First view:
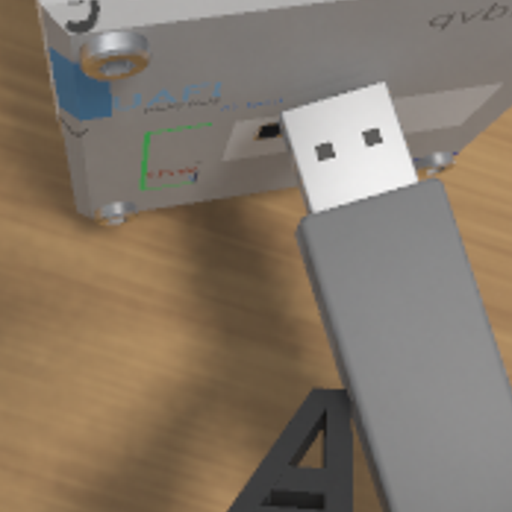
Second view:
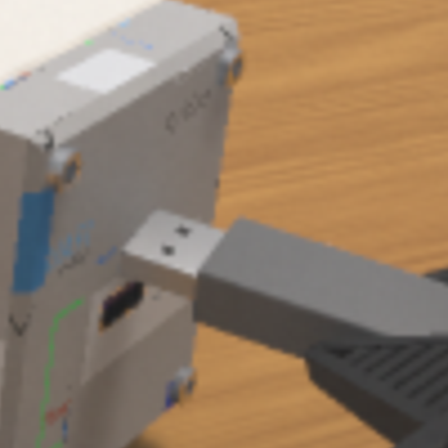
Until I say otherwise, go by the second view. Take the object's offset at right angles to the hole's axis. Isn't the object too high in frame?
Yes

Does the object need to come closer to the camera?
No.

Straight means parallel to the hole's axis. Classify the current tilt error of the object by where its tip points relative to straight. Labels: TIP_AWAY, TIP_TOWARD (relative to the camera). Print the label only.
TIP_TOWARD

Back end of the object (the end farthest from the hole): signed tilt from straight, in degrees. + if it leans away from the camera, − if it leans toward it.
6.8°

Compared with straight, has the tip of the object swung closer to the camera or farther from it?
closer
